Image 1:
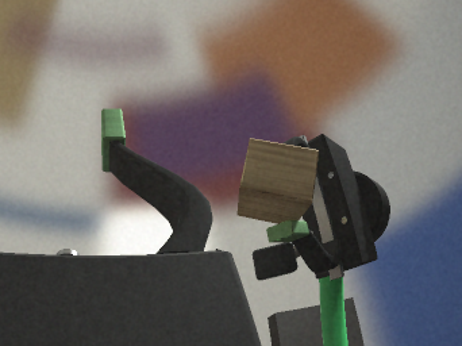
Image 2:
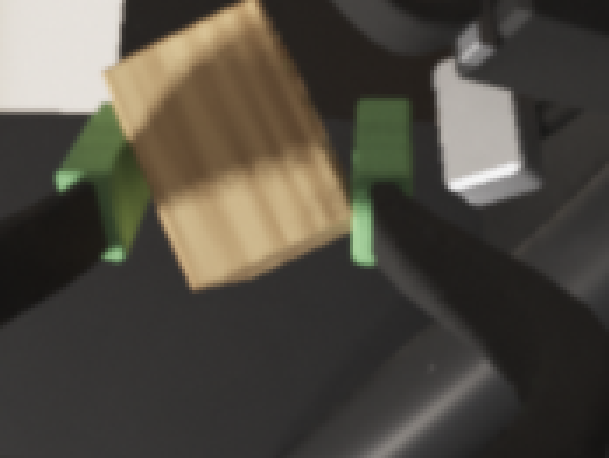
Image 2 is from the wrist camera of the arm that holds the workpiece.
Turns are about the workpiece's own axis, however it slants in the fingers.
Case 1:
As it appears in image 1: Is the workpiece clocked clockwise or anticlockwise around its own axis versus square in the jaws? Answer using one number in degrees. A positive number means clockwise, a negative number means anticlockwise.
25.4
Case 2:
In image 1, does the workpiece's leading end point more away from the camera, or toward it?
Toward
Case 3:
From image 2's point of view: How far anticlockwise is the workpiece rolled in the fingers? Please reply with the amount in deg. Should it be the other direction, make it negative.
25.4
